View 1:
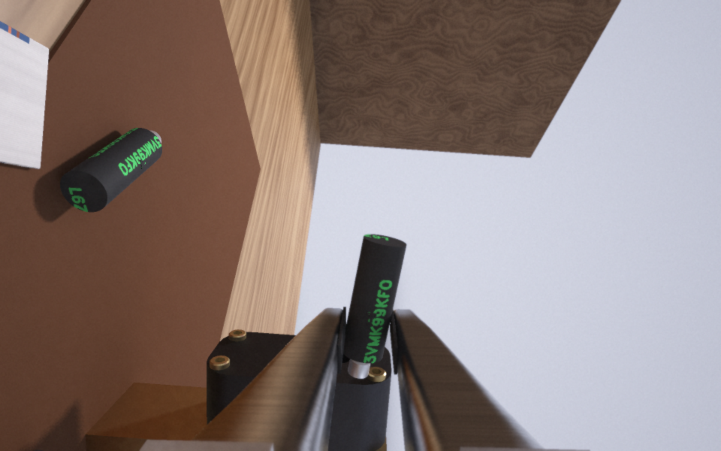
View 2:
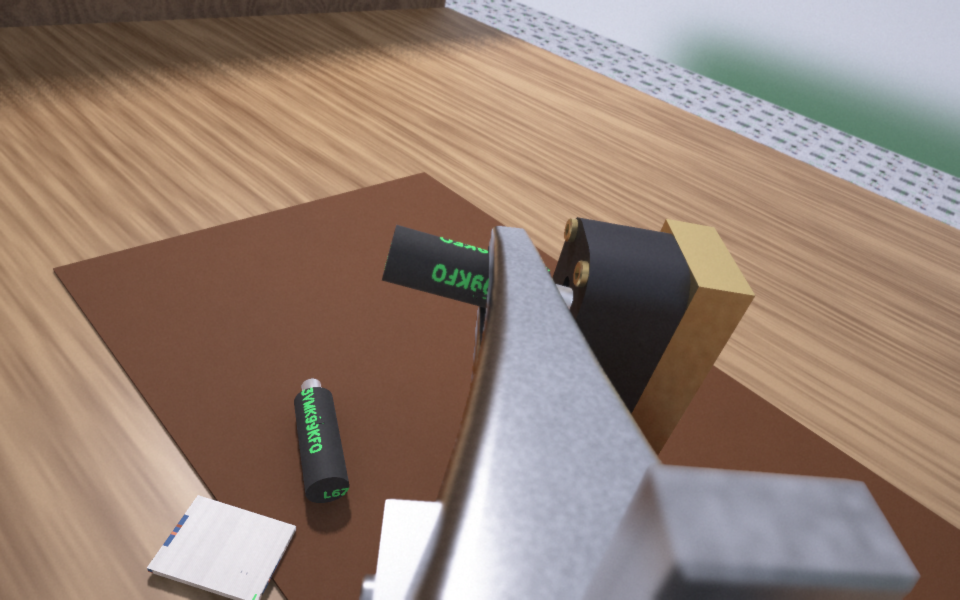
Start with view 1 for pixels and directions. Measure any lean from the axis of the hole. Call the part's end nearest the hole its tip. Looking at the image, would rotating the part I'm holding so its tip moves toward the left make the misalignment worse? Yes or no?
Yes

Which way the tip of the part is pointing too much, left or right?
It points too much to the left.

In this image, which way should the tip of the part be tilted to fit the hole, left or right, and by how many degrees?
Right, 7 degrees

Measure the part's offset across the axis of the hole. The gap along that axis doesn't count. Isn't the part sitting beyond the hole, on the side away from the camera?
No

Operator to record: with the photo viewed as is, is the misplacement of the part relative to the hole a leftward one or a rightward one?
Rightward

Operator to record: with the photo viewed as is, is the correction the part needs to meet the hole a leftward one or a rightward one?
Leftward

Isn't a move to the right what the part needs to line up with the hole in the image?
No
